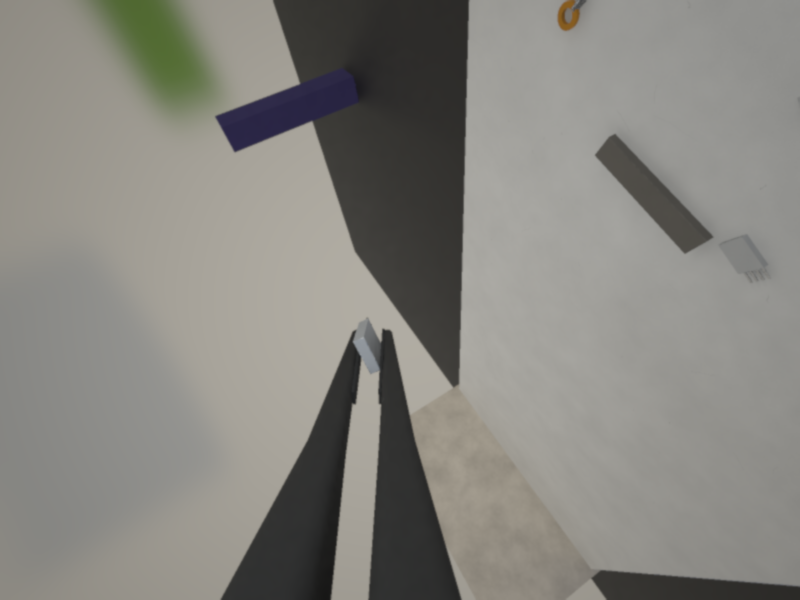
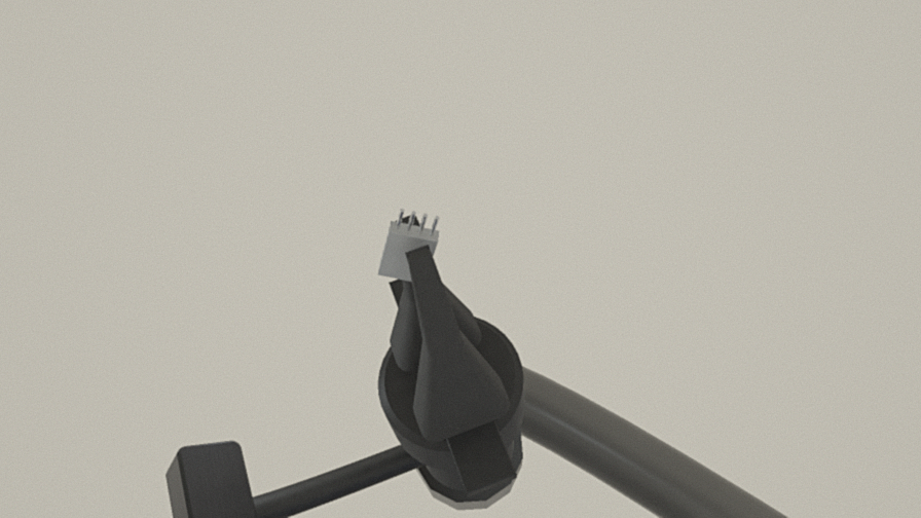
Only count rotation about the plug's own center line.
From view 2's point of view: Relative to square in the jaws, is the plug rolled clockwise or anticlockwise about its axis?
clockwise
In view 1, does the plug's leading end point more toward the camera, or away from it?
away
